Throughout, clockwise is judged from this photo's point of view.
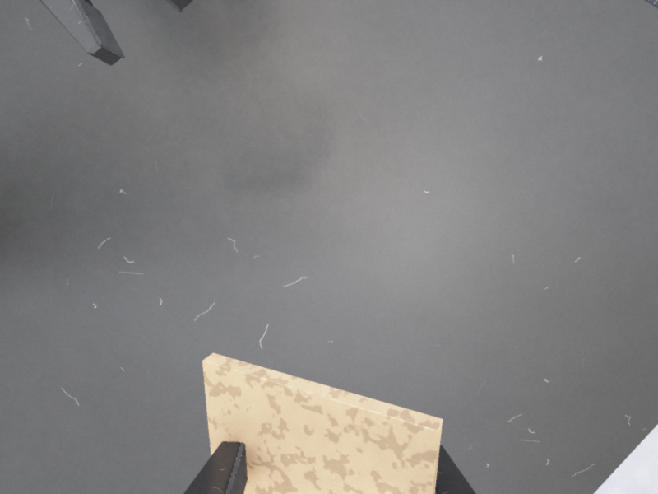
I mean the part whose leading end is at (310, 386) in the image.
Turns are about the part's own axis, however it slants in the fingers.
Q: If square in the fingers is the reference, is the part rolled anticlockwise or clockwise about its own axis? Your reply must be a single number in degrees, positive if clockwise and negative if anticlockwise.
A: 23.8

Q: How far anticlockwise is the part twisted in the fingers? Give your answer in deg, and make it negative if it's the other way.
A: -23.8
